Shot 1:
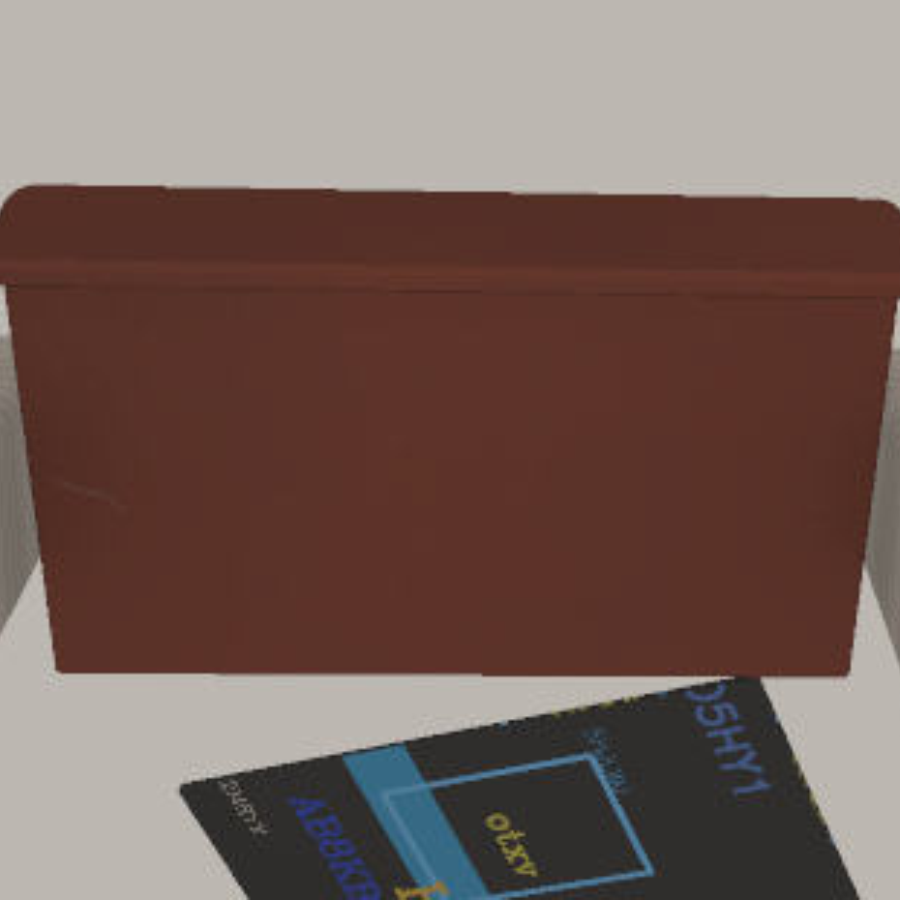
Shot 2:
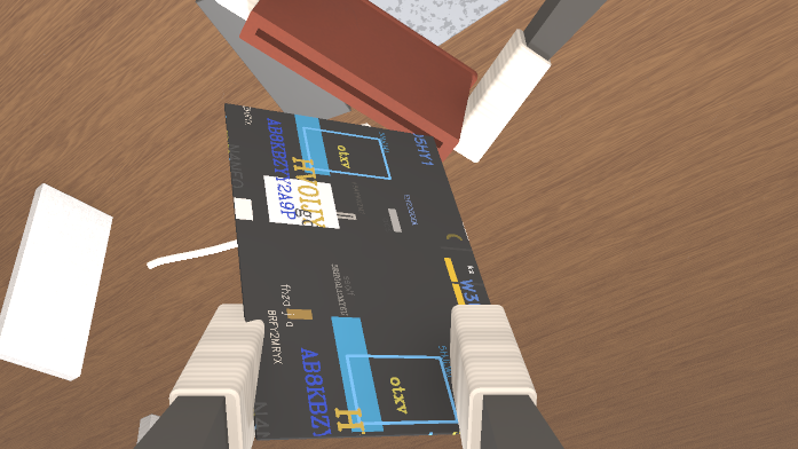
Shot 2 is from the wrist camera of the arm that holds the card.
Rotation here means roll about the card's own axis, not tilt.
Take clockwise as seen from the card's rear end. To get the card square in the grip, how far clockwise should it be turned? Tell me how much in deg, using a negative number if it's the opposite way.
-20
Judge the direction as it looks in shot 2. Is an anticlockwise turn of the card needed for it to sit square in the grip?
yes
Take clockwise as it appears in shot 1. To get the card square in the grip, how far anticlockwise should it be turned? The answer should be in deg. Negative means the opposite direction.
-20
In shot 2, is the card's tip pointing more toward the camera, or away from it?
away
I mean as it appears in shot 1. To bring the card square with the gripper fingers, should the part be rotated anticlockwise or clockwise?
clockwise
